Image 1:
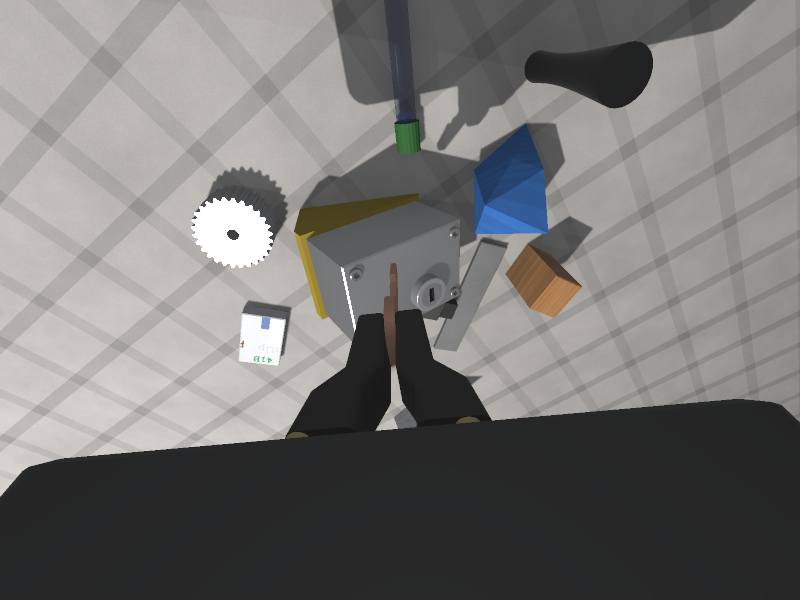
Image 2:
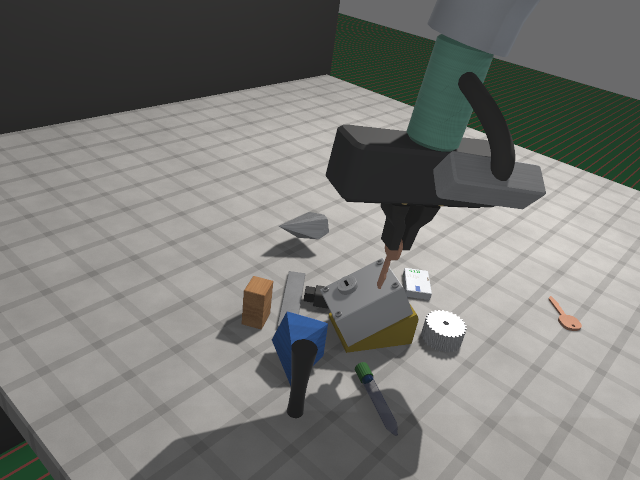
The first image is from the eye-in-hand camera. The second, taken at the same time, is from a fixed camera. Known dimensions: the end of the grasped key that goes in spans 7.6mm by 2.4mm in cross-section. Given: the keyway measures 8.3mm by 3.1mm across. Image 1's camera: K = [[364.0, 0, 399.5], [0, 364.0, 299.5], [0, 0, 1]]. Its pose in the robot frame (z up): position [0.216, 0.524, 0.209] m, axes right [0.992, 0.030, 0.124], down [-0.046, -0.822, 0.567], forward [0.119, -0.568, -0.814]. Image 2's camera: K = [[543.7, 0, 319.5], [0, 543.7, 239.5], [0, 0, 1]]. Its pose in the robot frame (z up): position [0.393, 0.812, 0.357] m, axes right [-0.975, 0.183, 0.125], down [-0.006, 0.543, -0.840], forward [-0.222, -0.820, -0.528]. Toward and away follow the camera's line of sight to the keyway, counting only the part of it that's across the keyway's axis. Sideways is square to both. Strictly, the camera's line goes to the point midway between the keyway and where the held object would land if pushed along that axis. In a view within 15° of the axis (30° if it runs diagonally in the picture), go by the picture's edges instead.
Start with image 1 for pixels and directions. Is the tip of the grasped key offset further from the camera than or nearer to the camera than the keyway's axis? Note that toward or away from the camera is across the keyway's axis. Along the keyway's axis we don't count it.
Nearer

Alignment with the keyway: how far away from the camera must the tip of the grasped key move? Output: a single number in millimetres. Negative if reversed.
37

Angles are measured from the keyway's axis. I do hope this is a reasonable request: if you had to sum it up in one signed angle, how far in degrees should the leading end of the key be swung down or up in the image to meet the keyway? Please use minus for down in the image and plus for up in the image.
-25.1°

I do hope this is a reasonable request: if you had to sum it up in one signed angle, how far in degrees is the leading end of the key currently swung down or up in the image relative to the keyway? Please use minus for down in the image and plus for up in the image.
+25.1°

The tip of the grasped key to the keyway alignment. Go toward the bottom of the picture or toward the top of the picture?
Down

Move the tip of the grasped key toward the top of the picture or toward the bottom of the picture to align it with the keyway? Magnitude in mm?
Down, 2 mm

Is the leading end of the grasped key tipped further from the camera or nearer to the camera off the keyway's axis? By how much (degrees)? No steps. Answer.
Further, 24.3 degrees
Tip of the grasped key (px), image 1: [393, 265]
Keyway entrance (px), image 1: [431, 294]
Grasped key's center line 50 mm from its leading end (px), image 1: [393, 342]
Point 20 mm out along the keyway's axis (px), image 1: [458, 312]
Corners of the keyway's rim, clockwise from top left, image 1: [429, 289], [433, 287], [434, 300], [430, 302]
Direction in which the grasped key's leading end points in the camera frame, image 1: [-0.01, -0.58, 0.81]
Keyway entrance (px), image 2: [346, 283]
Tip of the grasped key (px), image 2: [379, 288]
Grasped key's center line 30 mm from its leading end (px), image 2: [388, 260]
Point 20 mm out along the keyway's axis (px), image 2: [339, 268]
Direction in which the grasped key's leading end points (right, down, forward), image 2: [-0.23, 0.84, 0.49]
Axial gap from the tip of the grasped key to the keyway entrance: 3 mm
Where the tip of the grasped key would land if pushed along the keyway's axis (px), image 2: [380, 290]
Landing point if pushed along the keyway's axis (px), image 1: [389, 262]
